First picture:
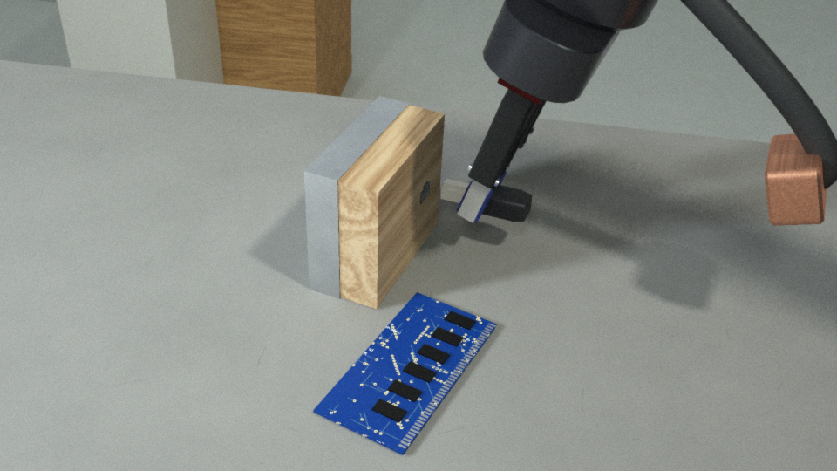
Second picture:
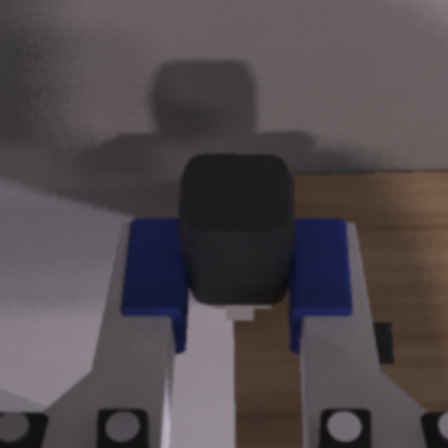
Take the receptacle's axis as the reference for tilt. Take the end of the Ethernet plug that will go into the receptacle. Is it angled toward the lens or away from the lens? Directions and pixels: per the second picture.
Away from the lens
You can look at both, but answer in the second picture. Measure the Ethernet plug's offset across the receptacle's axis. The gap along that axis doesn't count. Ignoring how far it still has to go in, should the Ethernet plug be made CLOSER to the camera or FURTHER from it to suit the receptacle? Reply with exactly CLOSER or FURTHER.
CLOSER
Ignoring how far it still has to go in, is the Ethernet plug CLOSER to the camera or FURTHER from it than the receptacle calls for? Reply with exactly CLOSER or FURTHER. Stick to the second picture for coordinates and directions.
FURTHER
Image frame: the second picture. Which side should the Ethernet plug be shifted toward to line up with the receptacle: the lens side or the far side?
the lens side
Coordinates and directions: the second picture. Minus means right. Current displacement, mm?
23.2 mm
